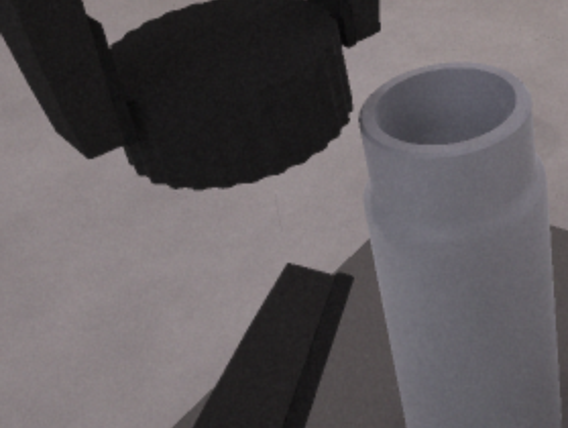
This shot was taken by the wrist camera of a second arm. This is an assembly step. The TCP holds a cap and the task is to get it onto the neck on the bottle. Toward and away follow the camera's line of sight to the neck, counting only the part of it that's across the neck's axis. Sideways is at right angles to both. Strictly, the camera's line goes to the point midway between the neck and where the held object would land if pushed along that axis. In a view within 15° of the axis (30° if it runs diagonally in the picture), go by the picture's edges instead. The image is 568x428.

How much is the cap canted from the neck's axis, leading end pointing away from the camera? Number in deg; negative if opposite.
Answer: +1
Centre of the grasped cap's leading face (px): (244, 122)
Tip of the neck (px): (446, 103)
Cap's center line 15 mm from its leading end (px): (226, 59)
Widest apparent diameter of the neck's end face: 167 px
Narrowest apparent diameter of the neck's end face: 88 px
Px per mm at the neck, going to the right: 4.7
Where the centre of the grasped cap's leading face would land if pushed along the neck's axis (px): (248, 135)
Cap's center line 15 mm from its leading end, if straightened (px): (227, 58)
